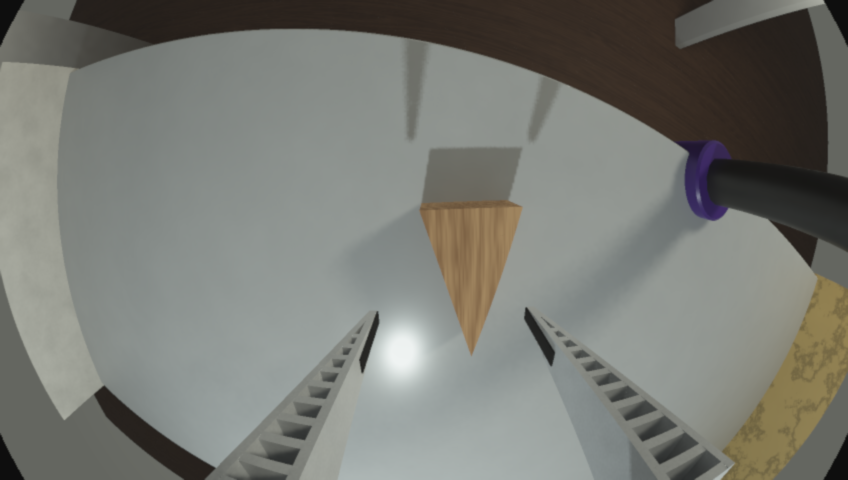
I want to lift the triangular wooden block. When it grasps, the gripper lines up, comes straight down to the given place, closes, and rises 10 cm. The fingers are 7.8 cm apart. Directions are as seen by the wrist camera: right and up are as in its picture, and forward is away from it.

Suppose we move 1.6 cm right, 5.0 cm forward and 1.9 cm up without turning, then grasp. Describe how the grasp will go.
The fingers miss it, and close on air.

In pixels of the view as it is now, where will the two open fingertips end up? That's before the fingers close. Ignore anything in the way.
(412, 271) and (522, 268)
